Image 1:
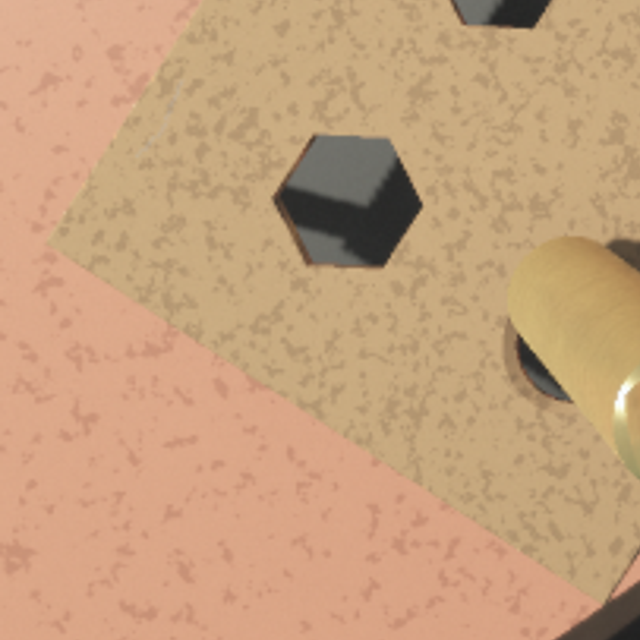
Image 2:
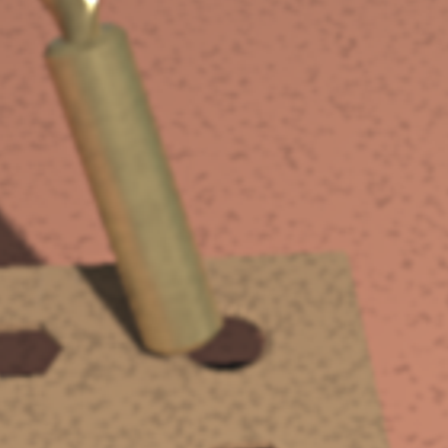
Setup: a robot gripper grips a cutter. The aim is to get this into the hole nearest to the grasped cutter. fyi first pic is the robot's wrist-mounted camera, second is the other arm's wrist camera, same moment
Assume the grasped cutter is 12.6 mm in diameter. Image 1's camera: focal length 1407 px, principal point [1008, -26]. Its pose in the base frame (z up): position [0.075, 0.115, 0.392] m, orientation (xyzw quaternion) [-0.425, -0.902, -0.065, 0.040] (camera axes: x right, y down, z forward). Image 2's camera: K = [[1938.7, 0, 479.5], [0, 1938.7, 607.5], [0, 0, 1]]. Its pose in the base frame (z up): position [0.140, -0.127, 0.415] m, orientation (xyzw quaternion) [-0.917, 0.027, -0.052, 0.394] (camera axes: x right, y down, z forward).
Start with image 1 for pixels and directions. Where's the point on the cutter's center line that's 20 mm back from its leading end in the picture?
[608, 333]
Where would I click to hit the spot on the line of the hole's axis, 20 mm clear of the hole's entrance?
[508, 400]
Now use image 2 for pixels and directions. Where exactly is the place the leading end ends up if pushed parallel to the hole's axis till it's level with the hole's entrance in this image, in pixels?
[187, 356]
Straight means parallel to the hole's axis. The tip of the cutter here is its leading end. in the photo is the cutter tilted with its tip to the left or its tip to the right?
right
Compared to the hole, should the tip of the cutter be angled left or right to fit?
Left.
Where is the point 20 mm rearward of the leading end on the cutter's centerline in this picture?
[145, 219]
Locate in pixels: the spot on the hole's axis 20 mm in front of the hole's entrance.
[223, 242]
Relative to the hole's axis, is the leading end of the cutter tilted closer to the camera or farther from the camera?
closer
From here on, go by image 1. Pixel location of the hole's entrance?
[571, 347]
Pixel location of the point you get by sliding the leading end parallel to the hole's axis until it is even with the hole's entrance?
[574, 283]
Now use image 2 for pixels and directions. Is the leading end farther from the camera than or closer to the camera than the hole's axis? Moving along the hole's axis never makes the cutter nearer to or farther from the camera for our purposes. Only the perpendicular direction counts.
closer
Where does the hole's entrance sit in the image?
[223, 337]
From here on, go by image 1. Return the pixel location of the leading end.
[564, 290]
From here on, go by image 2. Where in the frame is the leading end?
[186, 340]
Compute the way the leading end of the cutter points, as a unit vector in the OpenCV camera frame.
[0.24, 0.84, 0.48]
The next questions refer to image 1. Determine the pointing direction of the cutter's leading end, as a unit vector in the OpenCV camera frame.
[-0.49, -0.01, 0.87]
